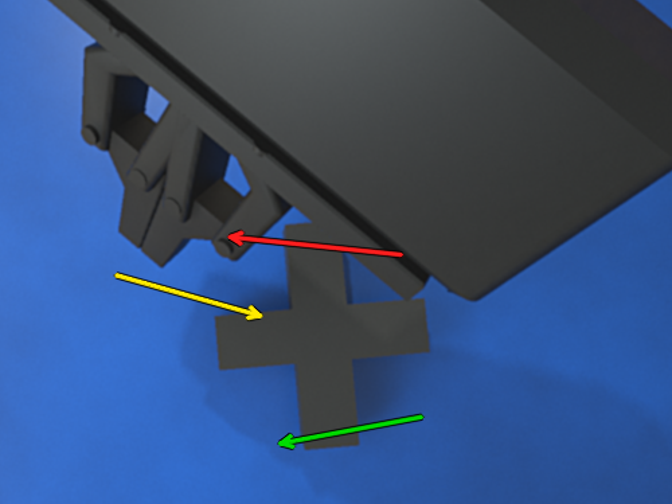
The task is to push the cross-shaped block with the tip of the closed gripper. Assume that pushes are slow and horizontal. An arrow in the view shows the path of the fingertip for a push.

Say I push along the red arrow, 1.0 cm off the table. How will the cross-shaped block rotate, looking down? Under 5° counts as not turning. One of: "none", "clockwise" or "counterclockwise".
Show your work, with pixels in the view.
The push goes from (401, 254) to (230, 237).
In the view, it goes mostly left.
The center of mass is at (319, 333).
The push's line passes above the center of mass.
Pushing left, above the center of mass, turns it counterclockwise.
Answer: counterclockwise
